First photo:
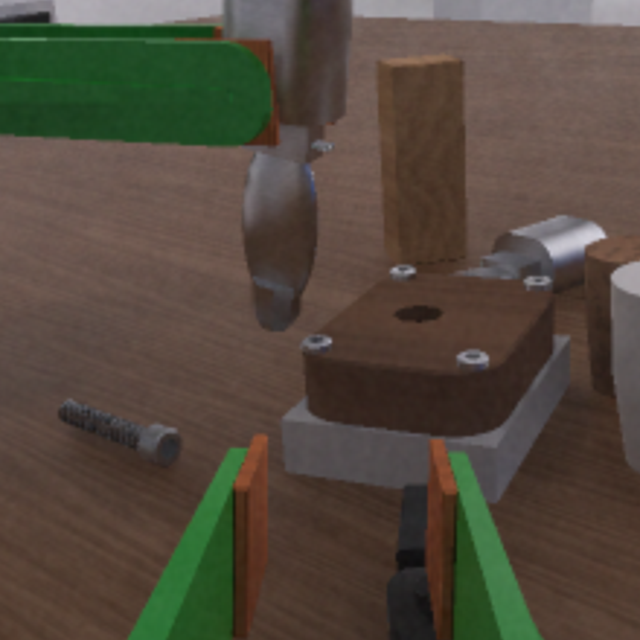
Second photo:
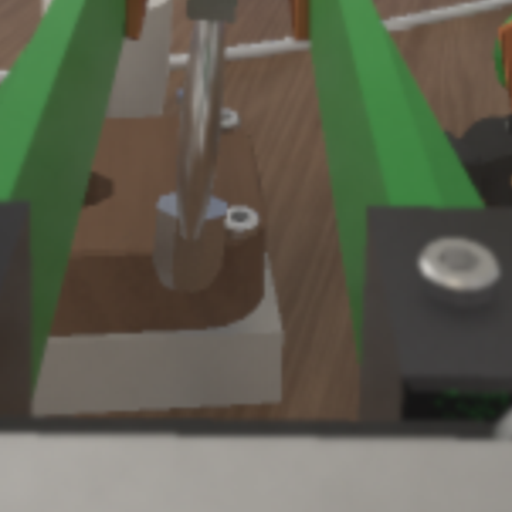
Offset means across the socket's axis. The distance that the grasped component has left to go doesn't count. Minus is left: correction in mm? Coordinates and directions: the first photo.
34 mm
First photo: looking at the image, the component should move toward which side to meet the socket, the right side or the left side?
the right side
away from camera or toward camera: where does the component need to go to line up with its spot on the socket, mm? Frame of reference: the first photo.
away from camera, 4 mm
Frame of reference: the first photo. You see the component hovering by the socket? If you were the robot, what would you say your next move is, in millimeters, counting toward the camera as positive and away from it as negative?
-4 mm
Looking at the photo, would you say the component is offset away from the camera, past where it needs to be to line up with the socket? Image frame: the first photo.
No
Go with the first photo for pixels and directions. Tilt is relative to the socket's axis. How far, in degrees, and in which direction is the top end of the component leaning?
7° to the right
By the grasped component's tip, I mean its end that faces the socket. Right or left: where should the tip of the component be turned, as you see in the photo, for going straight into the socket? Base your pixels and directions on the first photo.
right
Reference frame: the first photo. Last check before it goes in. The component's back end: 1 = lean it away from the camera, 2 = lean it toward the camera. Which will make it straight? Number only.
1
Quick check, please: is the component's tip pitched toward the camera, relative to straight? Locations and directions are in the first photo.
No
